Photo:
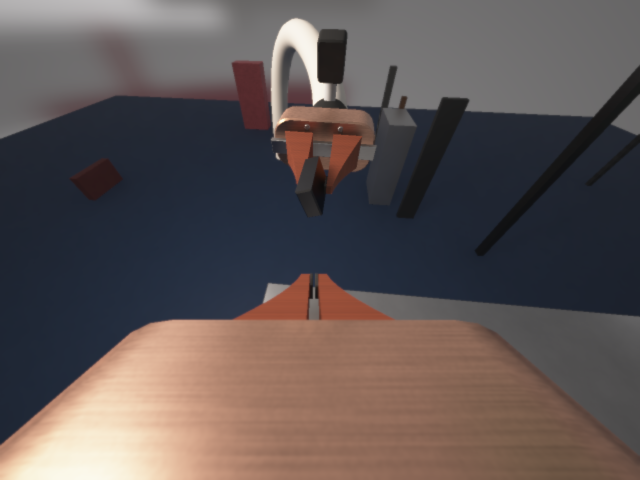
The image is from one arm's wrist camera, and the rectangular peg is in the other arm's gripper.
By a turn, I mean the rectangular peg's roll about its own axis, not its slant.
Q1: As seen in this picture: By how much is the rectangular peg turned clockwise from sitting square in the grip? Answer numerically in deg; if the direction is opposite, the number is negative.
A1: -20.0
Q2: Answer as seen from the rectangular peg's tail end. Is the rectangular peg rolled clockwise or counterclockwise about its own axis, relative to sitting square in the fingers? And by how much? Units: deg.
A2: 20.0° clockwise
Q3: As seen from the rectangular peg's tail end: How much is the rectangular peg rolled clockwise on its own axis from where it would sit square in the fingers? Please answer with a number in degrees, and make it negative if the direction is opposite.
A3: +20.0
